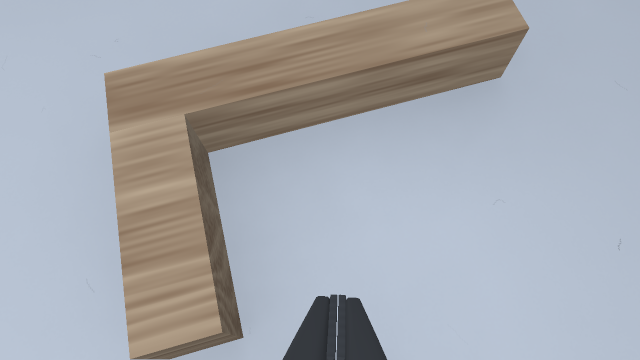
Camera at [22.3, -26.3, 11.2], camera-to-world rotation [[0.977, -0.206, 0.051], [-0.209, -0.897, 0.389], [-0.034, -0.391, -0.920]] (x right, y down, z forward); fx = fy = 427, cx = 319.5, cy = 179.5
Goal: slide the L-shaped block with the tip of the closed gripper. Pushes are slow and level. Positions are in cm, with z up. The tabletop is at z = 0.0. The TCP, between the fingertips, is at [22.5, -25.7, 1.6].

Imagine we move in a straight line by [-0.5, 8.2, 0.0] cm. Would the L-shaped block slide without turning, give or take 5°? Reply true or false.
true

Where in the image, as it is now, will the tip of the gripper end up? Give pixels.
[254, 35]

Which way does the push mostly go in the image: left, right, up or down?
up

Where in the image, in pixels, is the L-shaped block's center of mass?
[277, 122]
